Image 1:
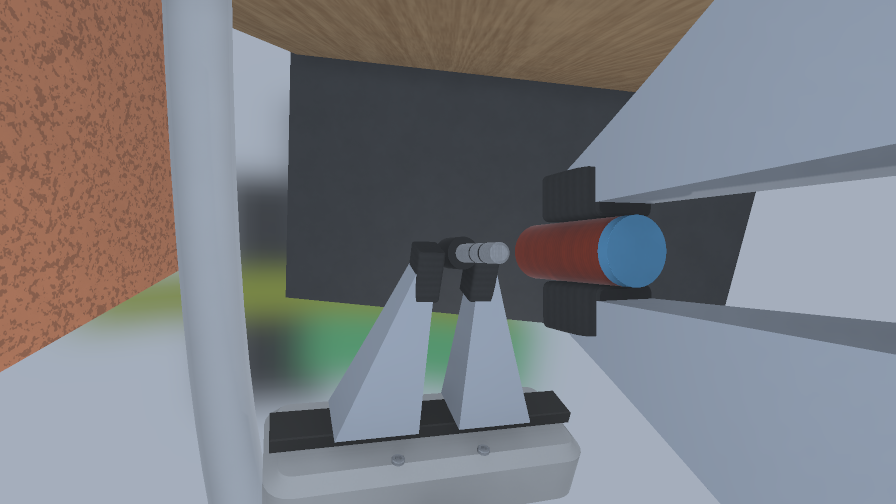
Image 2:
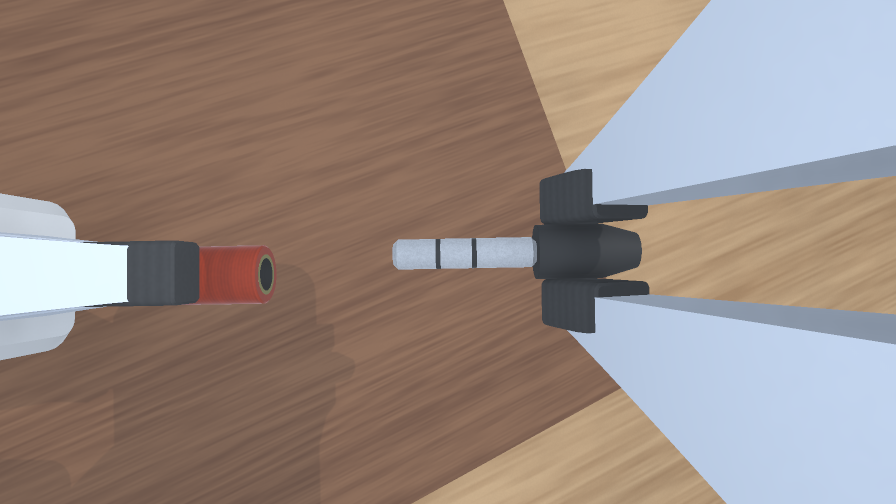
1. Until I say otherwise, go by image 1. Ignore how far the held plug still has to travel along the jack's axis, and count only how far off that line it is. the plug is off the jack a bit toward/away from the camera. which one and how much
away, 3.7 mm
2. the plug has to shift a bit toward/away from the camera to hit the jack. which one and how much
toward, 3.7 mm
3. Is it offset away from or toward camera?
Away
